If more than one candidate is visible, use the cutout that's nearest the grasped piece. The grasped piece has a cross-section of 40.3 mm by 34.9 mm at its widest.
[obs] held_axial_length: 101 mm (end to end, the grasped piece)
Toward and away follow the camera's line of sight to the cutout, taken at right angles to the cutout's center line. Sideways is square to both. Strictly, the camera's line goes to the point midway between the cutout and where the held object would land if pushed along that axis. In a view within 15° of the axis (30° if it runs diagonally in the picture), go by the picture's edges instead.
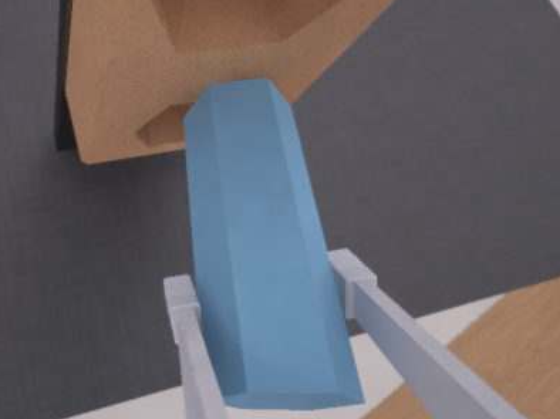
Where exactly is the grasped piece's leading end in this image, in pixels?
(235, 113)
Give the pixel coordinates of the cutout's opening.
(183, 125)
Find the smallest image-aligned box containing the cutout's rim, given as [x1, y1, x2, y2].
[136, 99, 229, 147]
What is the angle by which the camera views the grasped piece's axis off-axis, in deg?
50°
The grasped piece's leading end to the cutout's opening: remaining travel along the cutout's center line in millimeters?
6.8 mm
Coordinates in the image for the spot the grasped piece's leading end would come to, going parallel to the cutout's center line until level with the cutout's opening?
(230, 97)
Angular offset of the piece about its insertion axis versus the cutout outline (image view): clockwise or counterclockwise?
counterclockwise
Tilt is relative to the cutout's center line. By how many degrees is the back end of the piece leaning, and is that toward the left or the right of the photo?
9°, toward the left.
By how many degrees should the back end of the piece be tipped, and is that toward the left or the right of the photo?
9°, toward the right.
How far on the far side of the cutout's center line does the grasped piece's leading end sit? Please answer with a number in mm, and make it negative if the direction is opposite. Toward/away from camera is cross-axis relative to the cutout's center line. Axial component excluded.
-10.3
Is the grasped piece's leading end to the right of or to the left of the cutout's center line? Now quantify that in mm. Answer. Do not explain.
right, 20.9 mm
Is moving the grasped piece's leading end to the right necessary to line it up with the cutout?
no
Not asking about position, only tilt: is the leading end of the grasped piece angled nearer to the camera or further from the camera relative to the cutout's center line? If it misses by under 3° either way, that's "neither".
further
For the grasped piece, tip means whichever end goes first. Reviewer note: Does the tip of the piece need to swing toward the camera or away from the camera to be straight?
The tip needs to swing 17° toward the camera.
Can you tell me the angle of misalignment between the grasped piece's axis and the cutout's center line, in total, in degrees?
20°
